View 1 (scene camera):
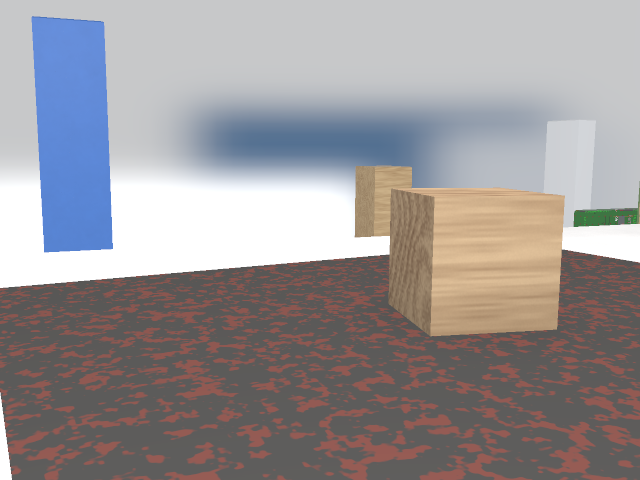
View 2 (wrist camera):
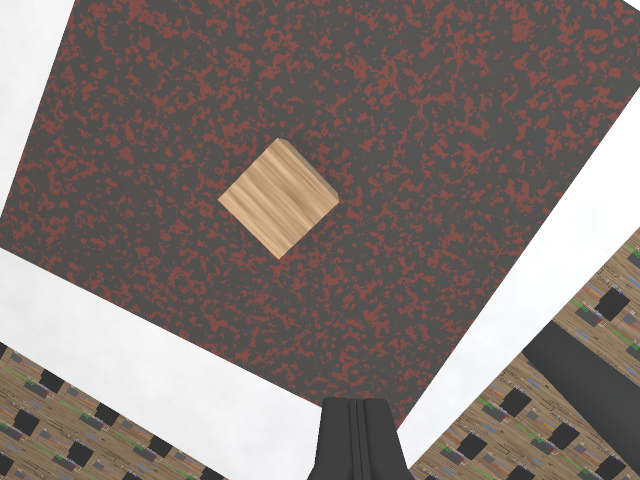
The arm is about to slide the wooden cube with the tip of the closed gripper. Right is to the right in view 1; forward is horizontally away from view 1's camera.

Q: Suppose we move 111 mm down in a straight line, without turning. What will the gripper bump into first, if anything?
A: Nothing
